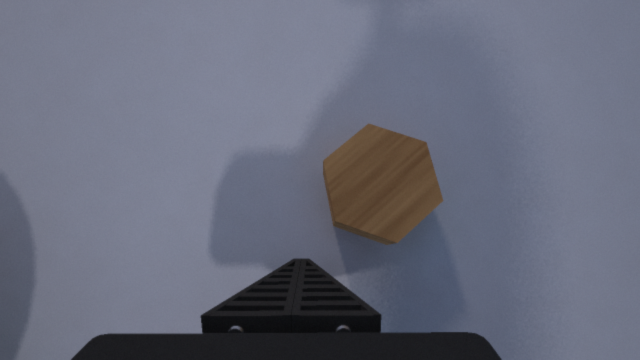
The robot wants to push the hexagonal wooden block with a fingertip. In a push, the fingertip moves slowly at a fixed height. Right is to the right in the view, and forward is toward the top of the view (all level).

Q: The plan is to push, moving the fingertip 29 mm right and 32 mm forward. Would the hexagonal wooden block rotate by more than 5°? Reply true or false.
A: false

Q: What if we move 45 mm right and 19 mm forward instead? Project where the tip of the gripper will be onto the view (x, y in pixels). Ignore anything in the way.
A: (386, 238)
